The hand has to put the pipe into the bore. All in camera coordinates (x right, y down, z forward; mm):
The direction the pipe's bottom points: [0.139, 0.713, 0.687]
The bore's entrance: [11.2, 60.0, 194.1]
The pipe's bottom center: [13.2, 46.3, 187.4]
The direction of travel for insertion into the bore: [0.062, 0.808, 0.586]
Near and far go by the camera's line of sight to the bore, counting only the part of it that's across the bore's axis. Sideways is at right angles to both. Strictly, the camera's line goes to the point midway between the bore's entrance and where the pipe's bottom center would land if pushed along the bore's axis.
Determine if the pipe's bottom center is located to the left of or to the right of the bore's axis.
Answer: Right

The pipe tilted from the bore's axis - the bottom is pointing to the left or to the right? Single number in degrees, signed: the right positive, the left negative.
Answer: +4.3

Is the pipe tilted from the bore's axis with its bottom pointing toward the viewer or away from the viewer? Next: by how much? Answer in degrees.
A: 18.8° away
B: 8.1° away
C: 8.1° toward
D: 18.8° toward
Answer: B

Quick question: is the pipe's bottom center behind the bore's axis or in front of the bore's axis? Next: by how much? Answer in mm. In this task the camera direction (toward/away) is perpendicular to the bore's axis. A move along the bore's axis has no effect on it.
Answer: Behind, 2.7 mm
